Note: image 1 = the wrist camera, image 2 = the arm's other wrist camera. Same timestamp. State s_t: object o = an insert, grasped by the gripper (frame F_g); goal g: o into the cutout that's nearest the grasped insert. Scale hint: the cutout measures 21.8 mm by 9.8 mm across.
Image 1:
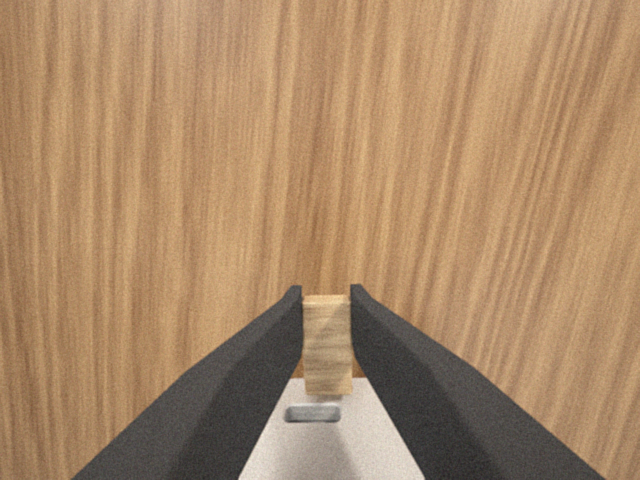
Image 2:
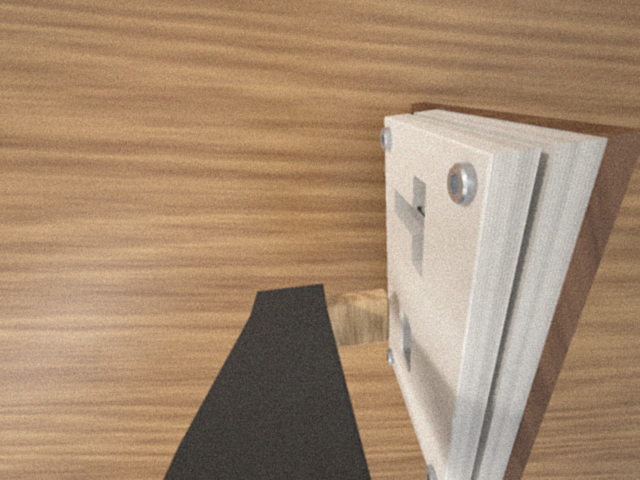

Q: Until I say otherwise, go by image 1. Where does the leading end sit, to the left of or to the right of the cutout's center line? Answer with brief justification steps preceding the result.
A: Leading end at (328, 391), cutout at (312, 412)
Gap along the axis ≈ 4.3 mm
Pushed straight in, it lands at (329, 400)
Its miss has a component of 17.3 px to the right
Scale that way ≈ 2.48 px/mm
Offset = 17.3 / 2.48 = 7.0 mm
Answer: Right
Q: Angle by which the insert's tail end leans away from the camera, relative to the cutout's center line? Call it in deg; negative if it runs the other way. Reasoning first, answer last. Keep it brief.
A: If it were straight, the insert would be seen about 55° from end-on
It's seen about 55° from end-on
Its tail end leans 55 - 55 = 0°
Answer: 0
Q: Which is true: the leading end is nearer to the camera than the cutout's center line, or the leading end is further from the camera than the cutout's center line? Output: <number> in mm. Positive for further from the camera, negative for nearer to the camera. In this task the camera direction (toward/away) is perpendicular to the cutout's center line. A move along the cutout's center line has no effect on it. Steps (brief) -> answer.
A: Image 1: leading end at (328, 391), cutout at (312, 412)
Image 2: leading end at (387, 314), cutout at (405, 340)
Let g be the gap along the axis, d the offset away from image 1's camera, and s the offset to the right in image 1
s ≈ 7.0 mm
In image 1 it looks 7.2 mm out along the axis: 0.79 g + 0.61 d - 0.02 s = 7.2
In image 2 it looks -9.5 mm across the axis (down is positive): -0.66 d - 0.75 s = -9.5
Solving: g = 4.3 mm, d = 6.4 mm
Answer: 6.4
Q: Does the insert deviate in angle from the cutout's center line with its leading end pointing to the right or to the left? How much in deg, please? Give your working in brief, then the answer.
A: Leading end at (328, 391)
30 mm back along its center line: (326, 322)
If it were straight, that would be at (325, 322)
The difference has a component of 1.8 px to the right
At about 2.53 px/mm, that's 1.8 / 2.53 = 0.7 mm
Its tail end leans asin(0.7 / 30) = 1° that way, so its leading end points to the left
Answer: Left, 1°
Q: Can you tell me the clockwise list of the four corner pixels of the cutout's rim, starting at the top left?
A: (286, 404), (340, 404), (340, 421), (282, 421)
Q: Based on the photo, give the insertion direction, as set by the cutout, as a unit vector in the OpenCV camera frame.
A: [0.05, 0.98, 0.17]
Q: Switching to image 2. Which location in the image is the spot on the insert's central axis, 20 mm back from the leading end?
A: (331, 321)
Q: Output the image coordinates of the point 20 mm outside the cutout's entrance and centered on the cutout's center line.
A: (348, 348)
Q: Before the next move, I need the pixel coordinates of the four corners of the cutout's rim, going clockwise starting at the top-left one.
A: (401, 306), (410, 326), (409, 373), (401, 352)
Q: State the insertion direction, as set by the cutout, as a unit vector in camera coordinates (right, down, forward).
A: [0.99, -0.14, 0.00]
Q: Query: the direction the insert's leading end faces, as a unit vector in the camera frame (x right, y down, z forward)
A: [0.99, -0.12, 0.01]
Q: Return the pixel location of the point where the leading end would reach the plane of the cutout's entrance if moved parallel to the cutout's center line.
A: (399, 313)
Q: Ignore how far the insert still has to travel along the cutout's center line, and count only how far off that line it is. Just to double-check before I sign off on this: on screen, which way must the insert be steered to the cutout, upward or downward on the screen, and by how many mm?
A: Downward, 9.4 mm
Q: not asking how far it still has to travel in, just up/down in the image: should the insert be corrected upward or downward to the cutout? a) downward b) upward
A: a
